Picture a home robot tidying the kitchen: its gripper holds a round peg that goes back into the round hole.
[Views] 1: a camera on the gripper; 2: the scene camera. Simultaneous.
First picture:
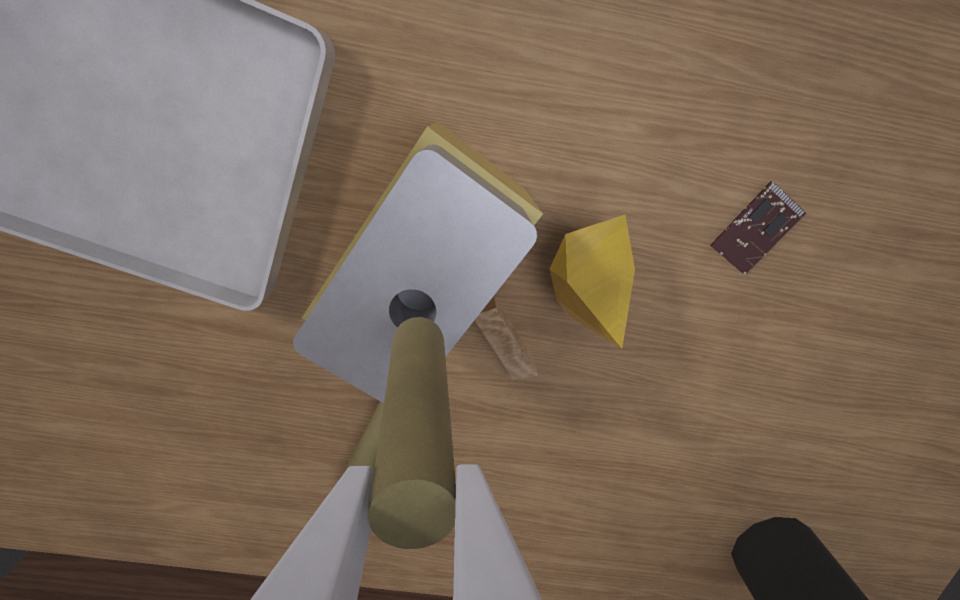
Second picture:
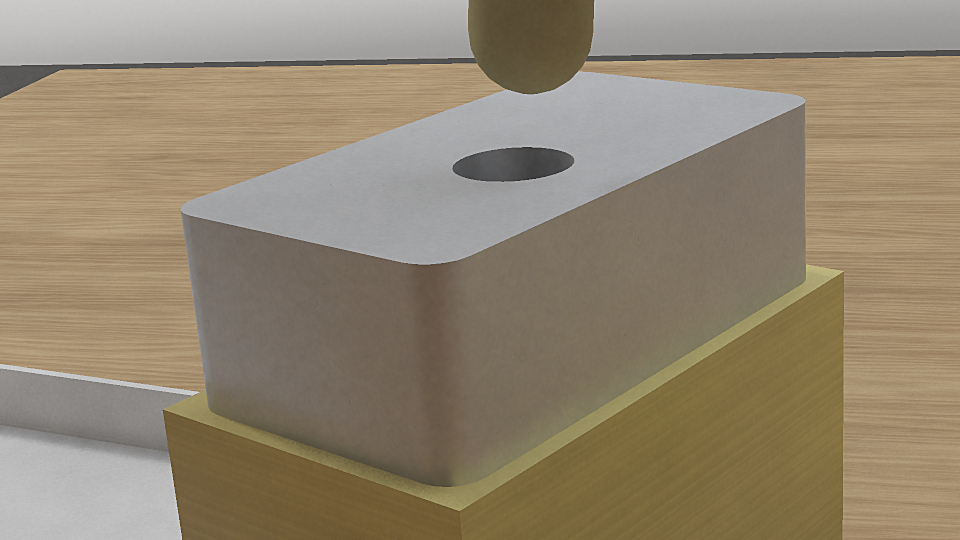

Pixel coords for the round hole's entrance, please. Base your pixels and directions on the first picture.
(412, 311)

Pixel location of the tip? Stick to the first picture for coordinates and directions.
(418, 332)

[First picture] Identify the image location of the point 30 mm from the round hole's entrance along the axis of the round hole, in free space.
(404, 343)

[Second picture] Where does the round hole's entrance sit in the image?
(513, 163)

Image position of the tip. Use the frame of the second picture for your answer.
(529, 91)

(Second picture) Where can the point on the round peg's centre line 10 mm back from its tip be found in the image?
(530, 27)

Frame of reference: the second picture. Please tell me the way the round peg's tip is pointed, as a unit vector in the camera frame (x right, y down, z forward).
[0.00, 0.94, 0.34]

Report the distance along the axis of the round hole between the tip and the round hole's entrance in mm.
12.5 mm

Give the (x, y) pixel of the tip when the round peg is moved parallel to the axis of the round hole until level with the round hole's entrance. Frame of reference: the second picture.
(534, 169)

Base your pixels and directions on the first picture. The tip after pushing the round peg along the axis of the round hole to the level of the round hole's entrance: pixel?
(421, 319)

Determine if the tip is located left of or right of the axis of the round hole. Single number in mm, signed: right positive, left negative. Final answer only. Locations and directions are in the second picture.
+3.3

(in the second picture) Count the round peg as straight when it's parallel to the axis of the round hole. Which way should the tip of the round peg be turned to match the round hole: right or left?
Right

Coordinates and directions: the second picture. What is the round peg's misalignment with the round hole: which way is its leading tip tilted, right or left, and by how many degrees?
Left, 4 degrees

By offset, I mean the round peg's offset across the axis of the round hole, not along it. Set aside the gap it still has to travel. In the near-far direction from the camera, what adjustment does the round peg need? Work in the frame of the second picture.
Move it farther from the camera.

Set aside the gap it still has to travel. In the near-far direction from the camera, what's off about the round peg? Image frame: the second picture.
It's too near the camera.
